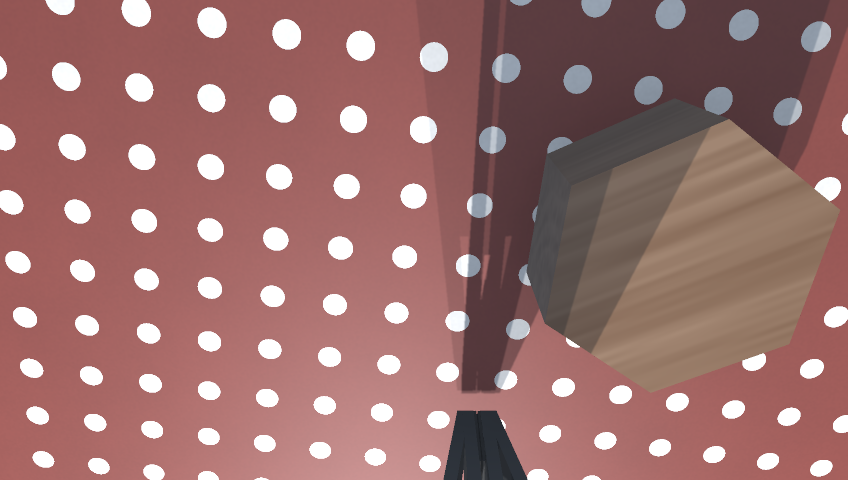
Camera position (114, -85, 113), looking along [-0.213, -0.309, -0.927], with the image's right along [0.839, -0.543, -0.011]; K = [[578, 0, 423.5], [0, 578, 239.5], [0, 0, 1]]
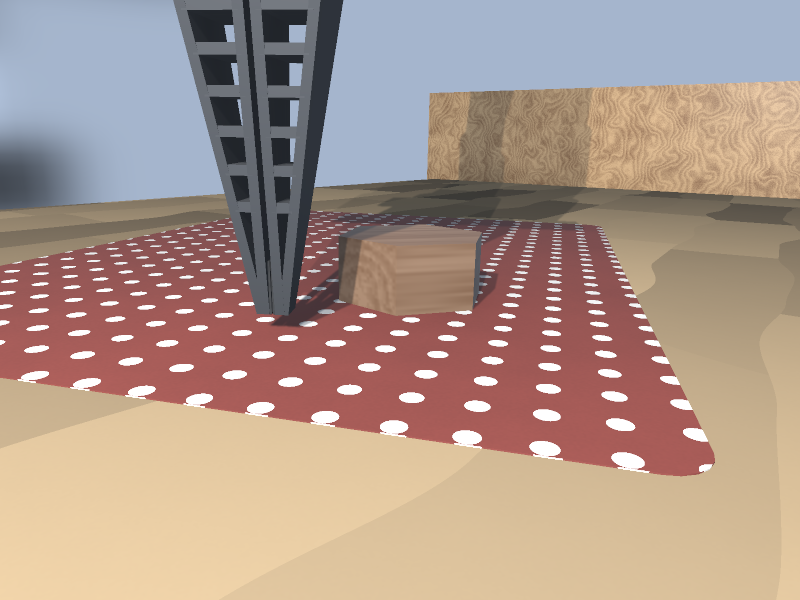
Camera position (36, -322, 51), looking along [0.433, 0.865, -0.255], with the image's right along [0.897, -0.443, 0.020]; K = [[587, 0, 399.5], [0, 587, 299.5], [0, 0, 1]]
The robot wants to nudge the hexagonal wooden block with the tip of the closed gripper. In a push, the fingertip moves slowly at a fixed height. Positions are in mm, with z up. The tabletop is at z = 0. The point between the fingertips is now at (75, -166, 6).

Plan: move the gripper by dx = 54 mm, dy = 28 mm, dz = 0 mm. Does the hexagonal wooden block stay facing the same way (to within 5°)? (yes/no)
no
